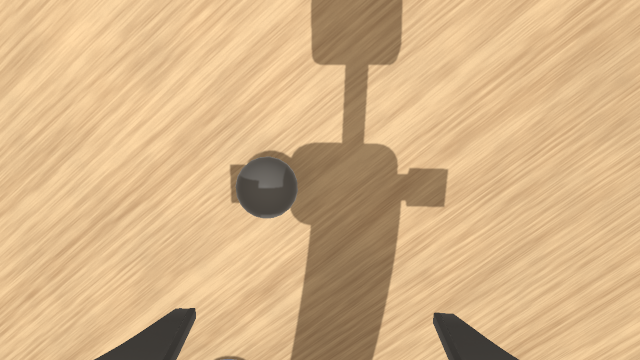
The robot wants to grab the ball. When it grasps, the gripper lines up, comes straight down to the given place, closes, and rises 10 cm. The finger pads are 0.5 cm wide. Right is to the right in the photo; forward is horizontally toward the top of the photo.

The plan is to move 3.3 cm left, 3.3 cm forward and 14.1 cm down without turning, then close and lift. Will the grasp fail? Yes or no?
Yes

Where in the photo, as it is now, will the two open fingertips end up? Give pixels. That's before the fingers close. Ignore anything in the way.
(201, 149) and (334, 152)

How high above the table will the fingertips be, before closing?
2.6 cm

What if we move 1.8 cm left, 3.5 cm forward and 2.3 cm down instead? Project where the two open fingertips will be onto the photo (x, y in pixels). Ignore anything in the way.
(161, 204) and (381, 209)
